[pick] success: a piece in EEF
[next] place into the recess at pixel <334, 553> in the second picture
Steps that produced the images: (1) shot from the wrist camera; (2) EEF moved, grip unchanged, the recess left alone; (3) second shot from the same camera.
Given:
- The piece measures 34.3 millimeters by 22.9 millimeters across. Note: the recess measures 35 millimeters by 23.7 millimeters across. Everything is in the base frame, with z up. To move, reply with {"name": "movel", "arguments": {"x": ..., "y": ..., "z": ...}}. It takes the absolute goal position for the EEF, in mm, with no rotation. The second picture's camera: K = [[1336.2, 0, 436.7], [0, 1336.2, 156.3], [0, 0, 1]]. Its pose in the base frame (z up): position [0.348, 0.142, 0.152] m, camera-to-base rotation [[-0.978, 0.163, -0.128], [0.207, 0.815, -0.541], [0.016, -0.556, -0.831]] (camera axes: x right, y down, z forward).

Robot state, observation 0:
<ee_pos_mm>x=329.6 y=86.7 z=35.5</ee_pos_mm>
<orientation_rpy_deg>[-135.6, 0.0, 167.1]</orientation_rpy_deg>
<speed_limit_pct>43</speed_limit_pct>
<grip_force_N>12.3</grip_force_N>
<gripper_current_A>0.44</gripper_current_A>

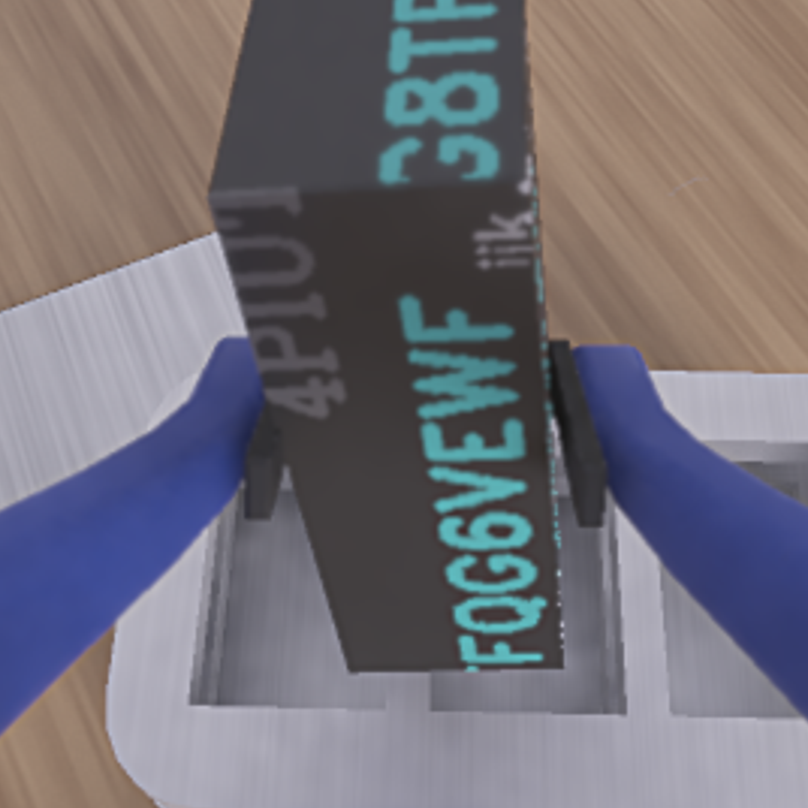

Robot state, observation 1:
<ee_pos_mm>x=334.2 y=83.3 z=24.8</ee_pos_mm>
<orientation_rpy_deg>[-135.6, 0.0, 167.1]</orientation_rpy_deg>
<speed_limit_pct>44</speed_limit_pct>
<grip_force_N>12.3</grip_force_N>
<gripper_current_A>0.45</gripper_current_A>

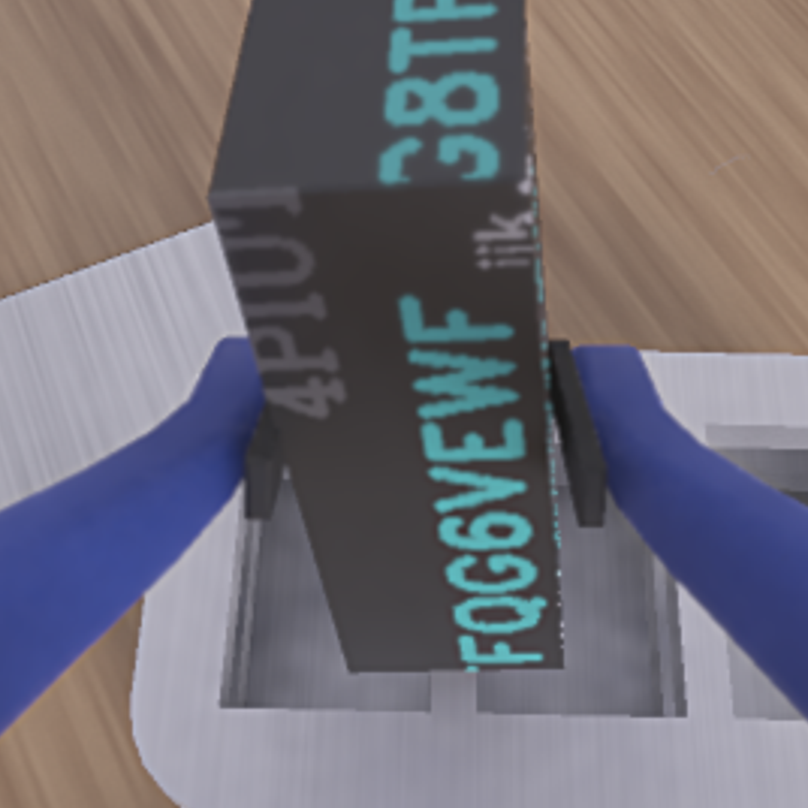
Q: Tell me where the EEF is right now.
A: x=334.2 y=83.3 z=24.8
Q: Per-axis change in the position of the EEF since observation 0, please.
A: x=4.6 y=-3.4 z=-10.7
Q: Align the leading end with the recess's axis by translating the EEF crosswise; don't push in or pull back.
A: {"name": "movel", "arguments": {"x": 348.7, "y": 81.1, "z": 24.8}}
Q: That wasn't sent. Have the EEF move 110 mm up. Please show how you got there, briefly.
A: Now at x=334.2 y=83.3 z=24.8
Move by x=0.0 y=0.0 z=110.0
x: 334.2 + 0.0 = 334.2
y: 83.3 + 0.0 = 83.3
z: 24.8 + 110.0 = 134.8
Answer: {"name": "movel", "arguments": {"x": 334.2, "y": 83.3, "z": 134.8}}
